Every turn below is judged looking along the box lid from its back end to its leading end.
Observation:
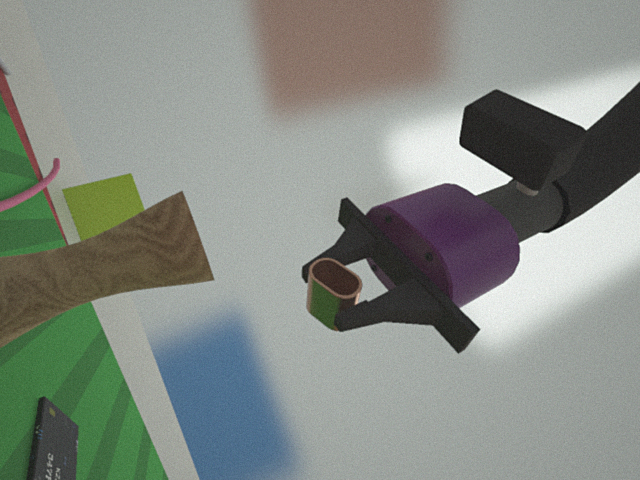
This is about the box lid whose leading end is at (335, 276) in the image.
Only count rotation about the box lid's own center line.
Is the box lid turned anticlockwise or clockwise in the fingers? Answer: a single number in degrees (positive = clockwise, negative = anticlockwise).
19
